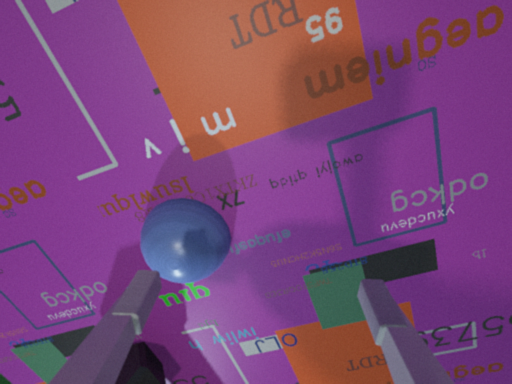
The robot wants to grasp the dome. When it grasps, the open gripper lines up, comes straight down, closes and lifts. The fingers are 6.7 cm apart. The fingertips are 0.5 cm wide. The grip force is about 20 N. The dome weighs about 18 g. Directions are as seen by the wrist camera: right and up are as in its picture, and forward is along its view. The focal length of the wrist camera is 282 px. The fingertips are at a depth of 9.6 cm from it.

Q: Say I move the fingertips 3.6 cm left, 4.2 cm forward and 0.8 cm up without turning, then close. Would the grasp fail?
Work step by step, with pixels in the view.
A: Open fingertips: (117, 236) and (253, 241)
Their height above the table: 1.6 cm
Way in: clear.
The fingers overlap it by 0.8 cm from their tips.
They meet a corner or a slope.
That's too steep for friction to hold.
Answer: Yes.

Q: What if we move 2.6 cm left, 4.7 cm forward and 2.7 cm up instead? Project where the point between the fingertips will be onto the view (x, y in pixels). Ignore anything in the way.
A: (206, 199)

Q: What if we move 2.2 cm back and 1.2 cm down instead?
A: (260, 355)
